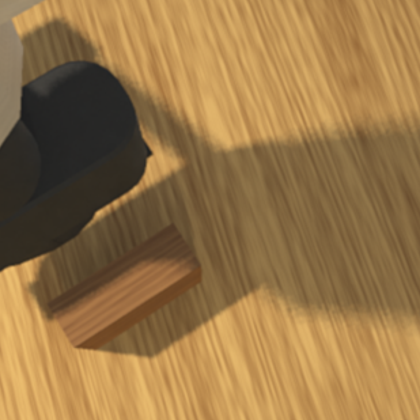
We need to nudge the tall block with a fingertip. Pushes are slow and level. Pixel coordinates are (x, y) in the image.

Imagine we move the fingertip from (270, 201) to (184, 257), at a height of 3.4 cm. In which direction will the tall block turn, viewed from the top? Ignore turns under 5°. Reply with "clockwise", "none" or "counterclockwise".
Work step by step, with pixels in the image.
In the image, it goes mostly left.
The center of mass is at (131, 291).
The push's line passes through the center of mass.
Pushing left, through the center of mass, slides it with almost no turn.
Answer: none
